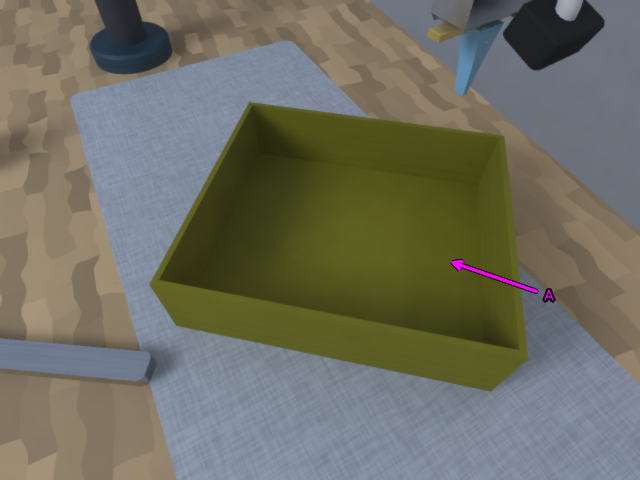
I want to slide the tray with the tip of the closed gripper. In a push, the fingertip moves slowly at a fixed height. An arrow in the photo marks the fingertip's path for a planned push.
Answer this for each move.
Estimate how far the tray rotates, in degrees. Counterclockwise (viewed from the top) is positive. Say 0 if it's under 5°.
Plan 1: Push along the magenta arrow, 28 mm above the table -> 0
